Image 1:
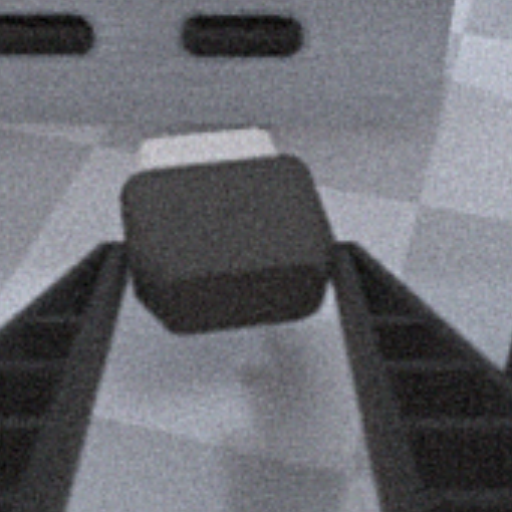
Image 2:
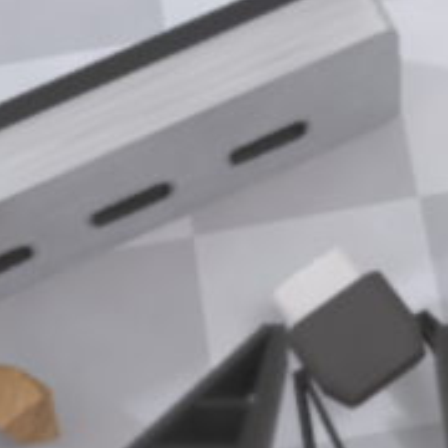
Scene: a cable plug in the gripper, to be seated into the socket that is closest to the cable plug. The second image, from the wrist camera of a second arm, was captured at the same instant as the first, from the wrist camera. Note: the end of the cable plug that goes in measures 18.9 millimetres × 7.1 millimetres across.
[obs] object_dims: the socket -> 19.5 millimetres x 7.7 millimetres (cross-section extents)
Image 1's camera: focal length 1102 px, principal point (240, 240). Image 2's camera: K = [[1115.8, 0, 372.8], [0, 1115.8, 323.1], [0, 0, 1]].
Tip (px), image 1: (204, 153)
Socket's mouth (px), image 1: (242, 36)
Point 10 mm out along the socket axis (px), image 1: (242, 70)
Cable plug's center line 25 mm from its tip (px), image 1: (236, 273)
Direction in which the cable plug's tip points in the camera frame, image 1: [-0.18, -0.64, 0.75]
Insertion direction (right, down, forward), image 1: [0.00, -0.66, 0.75]
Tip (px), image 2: (306, 273)
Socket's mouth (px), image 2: (268, 143)
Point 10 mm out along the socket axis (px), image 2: (286, 179)
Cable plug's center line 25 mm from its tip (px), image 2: (375, 362)
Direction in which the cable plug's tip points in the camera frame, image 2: [-0.59, -0.76, 0.26]
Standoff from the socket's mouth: 32.2 mm
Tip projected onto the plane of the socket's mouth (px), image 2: (246, 151)
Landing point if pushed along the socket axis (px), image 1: (209, 32)
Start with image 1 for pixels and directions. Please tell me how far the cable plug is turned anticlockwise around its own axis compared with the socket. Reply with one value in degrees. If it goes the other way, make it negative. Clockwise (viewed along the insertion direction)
1
